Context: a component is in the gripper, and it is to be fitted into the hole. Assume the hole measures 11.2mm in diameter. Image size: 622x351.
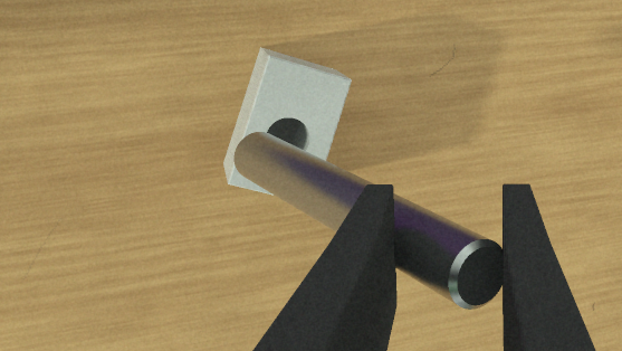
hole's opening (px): (287, 139)
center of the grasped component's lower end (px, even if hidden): (256, 154)
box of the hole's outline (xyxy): [265, 117, 309, 160]
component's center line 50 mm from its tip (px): (364, 213)
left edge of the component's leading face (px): (236, 157)
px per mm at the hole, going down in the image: 3.8
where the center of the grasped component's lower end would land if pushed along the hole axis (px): (247, 133)
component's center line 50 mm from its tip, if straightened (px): (278, 208)
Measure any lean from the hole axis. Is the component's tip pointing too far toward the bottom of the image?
No
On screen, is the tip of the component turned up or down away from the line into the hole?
up
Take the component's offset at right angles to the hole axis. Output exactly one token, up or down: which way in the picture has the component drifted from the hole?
up
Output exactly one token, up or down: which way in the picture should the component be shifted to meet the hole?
down
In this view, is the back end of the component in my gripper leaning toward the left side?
No
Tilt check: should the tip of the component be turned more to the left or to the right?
right
